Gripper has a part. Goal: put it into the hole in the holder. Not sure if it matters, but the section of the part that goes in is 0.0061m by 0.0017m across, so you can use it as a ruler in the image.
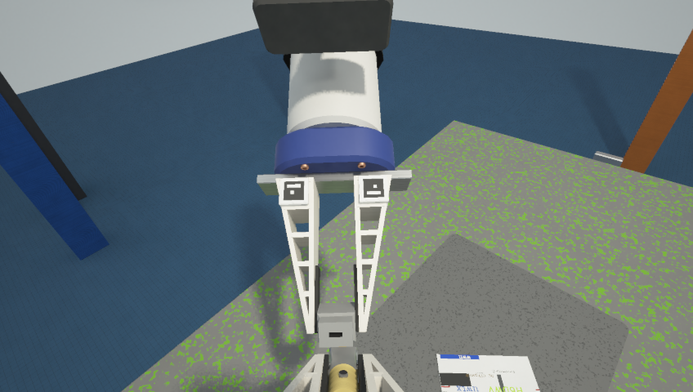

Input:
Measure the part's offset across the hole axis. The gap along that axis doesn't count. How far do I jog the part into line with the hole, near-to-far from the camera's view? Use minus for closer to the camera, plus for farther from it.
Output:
+1.7 mm

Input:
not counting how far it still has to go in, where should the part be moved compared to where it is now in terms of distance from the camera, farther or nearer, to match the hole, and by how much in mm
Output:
farther, 1.7 mm
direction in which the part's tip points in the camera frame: [-0.02, 0.00, 1.00]
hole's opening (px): (335, 334)
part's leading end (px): (343, 347)
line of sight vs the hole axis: 26°

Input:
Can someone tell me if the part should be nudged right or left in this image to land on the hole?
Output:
It should be nudged left.

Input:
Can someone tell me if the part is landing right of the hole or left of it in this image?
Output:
It's landing right of it.
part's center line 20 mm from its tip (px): (343, 371)
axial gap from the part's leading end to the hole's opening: 15.6 mm
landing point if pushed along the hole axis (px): (344, 332)
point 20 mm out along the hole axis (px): (333, 355)
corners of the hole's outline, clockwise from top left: (328, 332), (342, 332), (342, 337), (329, 337)

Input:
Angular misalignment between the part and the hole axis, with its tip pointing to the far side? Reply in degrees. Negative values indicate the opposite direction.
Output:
2

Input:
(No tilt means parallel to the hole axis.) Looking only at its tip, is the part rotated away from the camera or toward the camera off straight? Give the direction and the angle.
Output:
Away from the camera, 2°
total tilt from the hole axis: 2°
